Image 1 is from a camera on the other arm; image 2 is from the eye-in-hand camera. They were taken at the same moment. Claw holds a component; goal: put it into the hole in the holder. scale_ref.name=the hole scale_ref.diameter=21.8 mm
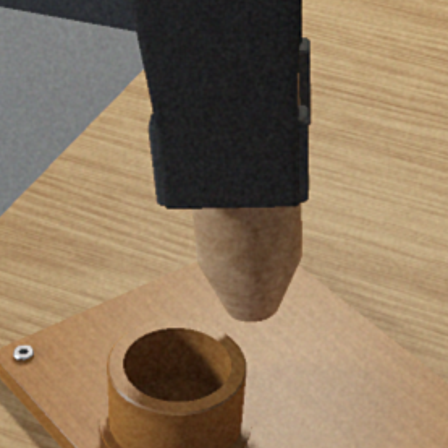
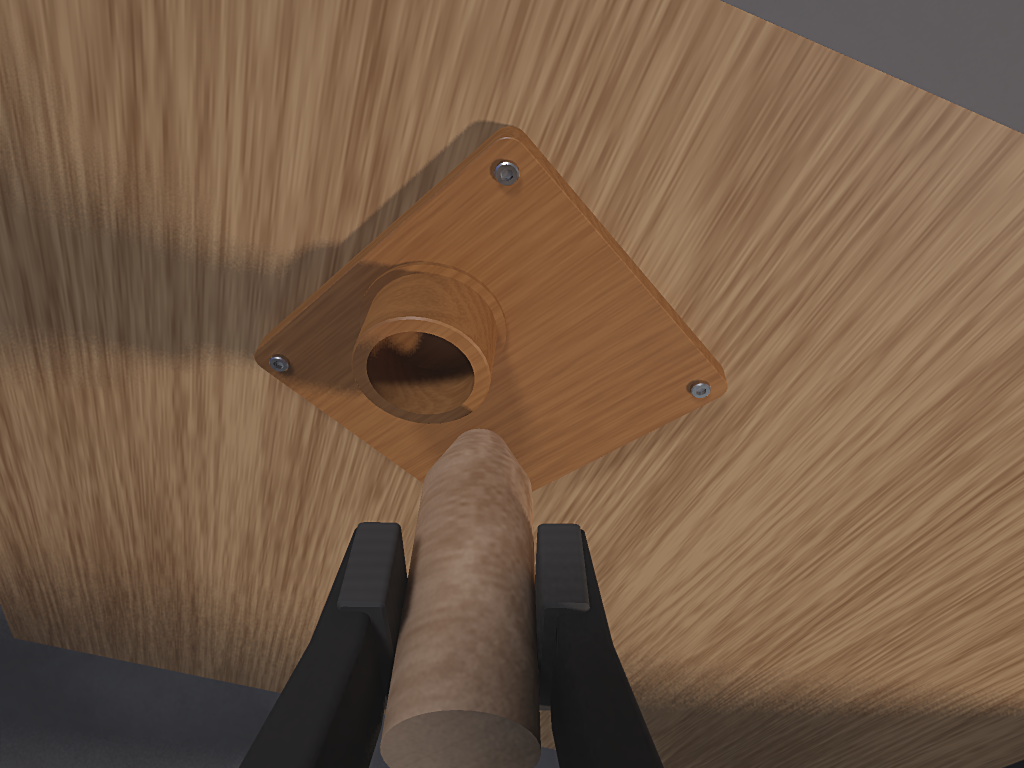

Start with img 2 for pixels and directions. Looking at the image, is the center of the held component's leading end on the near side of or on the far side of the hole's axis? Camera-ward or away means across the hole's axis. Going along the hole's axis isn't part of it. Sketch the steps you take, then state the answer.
Img 2: tip at [480, 449], hole at [420, 375]
Img 1: tip at [252, 306], hole at [177, 363]
Let g be the gap along the axis, d the offset away from img 2's camera, and s the offset to the right in img 2
s ≈ 14.8 mm
In img 2 it looks 11.7 mm out along the axis: 0.67 g + 0.74 d - 0.06 s = 11.7
In img 1 it looks 12.1 mm out along the axis: 0.73 g - 0.19 d + 0.66 s = 12.1
Solving: g = 6.2 mm, d = 11.4 mm
Answer: far side

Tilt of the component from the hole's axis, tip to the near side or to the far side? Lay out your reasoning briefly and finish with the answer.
If it were straight, the component would be seen about 48° from end-on
It's seen about 40° from end-on
Its tail end leans 48 - 40 = 8° to the near side, so its tip points to the far side
Answer: far side

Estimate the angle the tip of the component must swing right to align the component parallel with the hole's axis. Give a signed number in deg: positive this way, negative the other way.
2
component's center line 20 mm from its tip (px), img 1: [247, 221]
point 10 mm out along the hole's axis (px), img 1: [178, 325]
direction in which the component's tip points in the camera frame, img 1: [0.07, 0.74, 0.67]
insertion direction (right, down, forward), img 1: [-0.04, 0.69, 0.72]
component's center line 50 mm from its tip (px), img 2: [465, 676]
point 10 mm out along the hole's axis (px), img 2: [411, 409]
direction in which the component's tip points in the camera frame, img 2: [0.00, -0.57, 0.82]
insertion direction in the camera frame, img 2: [0.07, -0.66, 0.75]
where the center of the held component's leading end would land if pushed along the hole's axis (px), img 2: [483, 428]
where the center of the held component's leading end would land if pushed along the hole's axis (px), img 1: [250, 329]

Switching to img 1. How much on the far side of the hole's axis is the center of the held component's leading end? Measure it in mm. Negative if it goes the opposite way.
11.7
